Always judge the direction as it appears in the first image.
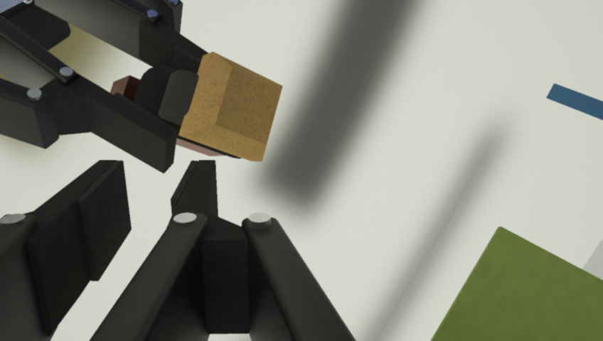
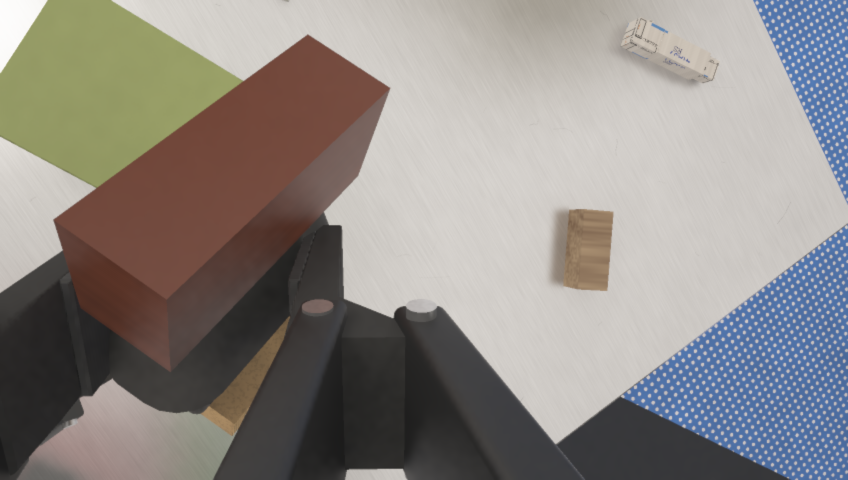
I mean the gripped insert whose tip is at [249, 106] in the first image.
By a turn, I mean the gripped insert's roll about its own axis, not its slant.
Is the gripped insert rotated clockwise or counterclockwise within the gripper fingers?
Counterclockwise
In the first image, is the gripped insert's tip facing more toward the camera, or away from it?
Toward
